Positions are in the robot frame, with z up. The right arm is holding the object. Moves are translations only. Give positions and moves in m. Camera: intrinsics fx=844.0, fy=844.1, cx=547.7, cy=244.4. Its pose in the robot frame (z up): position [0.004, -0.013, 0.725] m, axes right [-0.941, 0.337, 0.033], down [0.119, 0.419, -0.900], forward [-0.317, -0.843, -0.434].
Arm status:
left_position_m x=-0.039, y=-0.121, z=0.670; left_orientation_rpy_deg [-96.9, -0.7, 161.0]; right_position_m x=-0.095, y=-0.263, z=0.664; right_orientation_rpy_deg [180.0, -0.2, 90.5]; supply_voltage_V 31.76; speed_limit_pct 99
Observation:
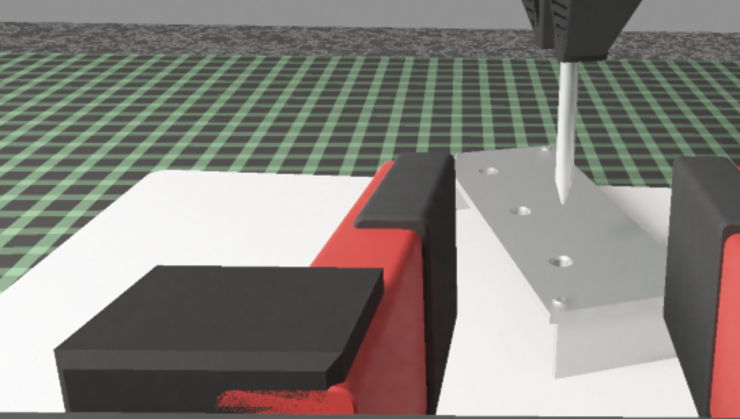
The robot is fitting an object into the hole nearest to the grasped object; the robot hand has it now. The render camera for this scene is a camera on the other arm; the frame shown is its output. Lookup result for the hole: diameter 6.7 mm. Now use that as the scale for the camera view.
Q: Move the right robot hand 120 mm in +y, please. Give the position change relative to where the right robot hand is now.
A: x=0.000, y=0.120, z=0.000
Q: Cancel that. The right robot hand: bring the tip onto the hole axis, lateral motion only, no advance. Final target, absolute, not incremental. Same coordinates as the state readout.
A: x=-0.095, y=-0.263, z=0.664
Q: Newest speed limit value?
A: 99%
